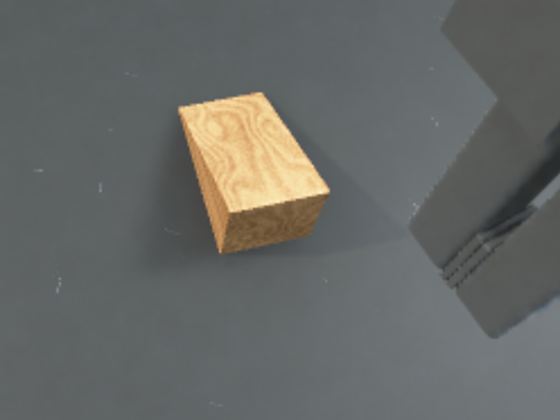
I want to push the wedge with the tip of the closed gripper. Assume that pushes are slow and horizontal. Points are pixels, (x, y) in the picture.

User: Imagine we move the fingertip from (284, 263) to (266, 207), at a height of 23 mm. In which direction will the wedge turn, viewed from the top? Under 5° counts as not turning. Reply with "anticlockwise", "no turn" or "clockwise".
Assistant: no turn
